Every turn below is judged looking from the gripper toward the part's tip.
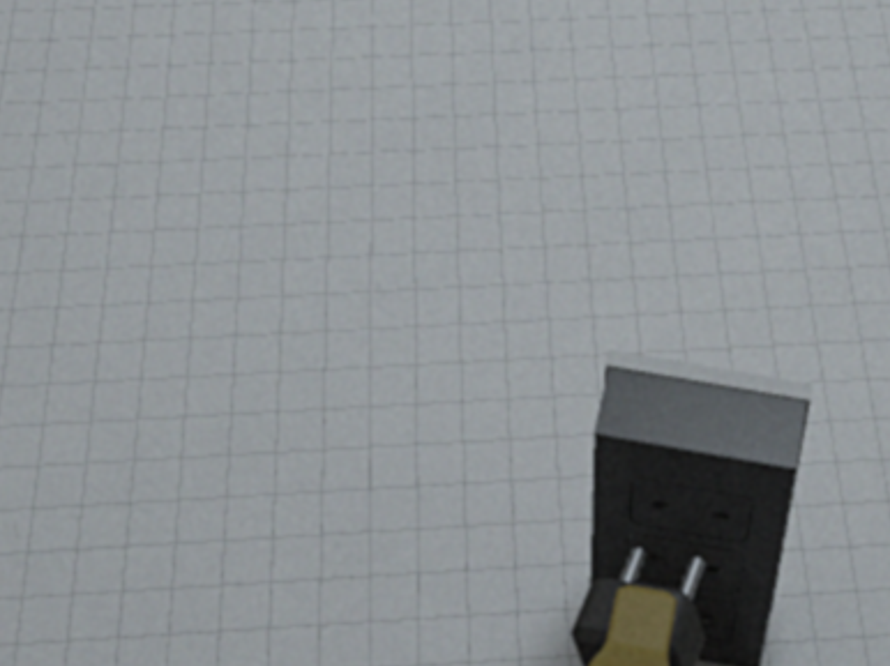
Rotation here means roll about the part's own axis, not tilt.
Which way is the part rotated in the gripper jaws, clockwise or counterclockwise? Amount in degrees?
16 degrees counterclockwise
